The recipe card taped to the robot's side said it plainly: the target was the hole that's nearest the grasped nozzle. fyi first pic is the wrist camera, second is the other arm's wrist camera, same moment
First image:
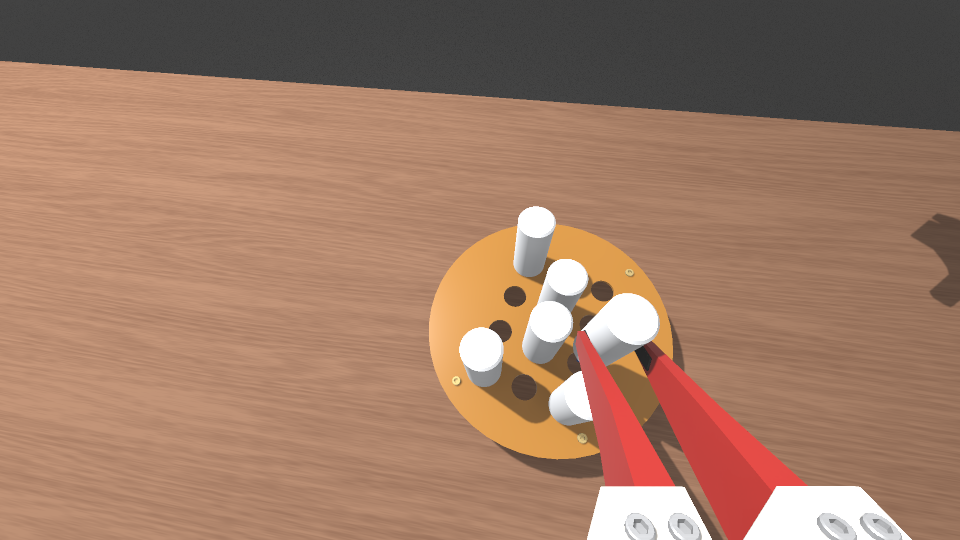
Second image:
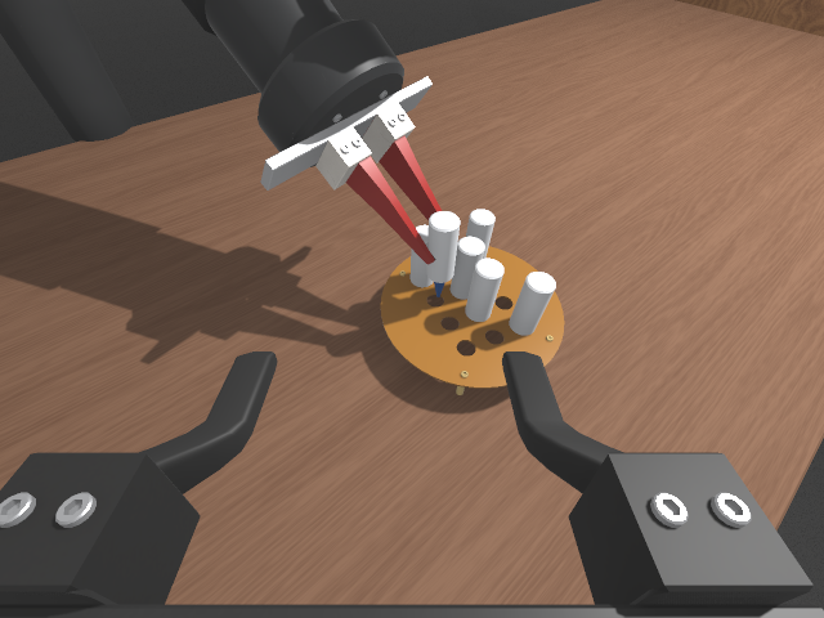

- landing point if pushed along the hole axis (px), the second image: [437, 299]
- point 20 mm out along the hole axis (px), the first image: [589, 355]
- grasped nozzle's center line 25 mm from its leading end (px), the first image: [593, 348]
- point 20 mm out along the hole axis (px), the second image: [437, 281]
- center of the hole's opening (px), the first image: [579, 363]
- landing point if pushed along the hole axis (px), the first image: [576, 361]
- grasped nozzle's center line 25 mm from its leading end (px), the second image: [440, 272]
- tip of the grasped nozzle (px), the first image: [578, 360]
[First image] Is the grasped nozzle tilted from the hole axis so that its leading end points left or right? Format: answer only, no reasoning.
left
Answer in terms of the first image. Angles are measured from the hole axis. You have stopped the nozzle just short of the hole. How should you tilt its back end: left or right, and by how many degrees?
Left, 2°
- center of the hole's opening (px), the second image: [435, 300]
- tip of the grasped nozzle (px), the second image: [438, 296]
